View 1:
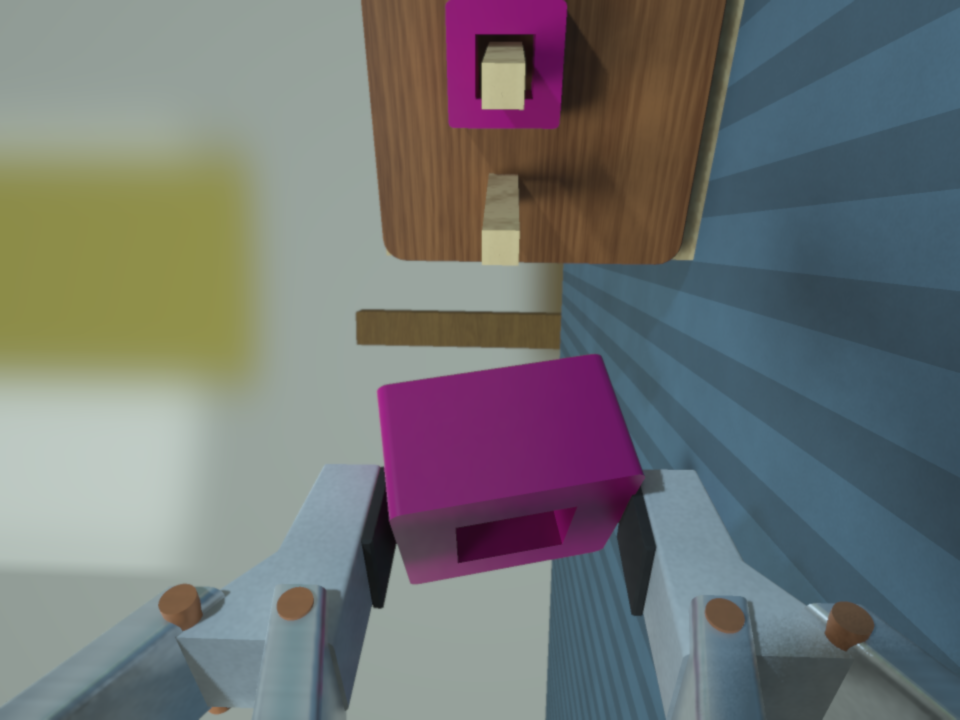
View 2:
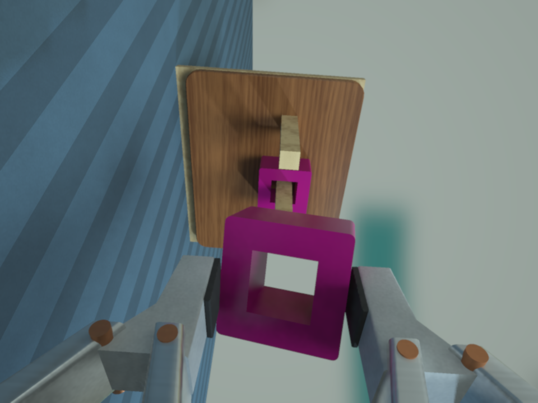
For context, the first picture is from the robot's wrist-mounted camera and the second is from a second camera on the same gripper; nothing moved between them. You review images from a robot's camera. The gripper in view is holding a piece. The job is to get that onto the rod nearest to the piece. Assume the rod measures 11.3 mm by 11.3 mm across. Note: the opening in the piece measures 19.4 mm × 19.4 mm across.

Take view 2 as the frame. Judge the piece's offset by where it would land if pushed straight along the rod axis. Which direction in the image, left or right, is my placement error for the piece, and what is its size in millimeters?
Right, 0.8 mm

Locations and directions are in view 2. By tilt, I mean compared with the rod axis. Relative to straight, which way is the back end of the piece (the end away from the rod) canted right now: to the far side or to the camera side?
Camera side

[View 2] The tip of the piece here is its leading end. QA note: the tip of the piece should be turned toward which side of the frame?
Left

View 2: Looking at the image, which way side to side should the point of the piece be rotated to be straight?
Left

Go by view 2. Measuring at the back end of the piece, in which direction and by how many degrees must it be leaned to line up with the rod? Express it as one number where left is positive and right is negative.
-10.0°
